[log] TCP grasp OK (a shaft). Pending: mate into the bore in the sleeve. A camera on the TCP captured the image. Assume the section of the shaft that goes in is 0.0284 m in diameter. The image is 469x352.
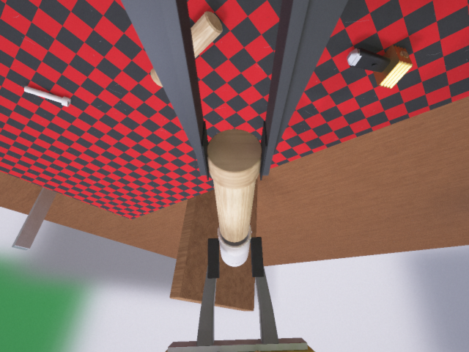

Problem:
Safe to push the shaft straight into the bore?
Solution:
Yes. It's lined up and straight, so push it straight in.
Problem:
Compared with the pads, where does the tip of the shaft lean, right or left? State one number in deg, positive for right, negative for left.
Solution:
0
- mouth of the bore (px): [234, 231]
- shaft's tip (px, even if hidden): [234, 228]
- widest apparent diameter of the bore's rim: 29 px
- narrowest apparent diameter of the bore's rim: 28 px
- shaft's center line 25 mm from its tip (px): [234, 218]
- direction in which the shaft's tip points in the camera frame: [0.00, 0.54, 0.84]
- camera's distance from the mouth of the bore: 26.3 cm
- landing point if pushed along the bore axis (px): [234, 231]
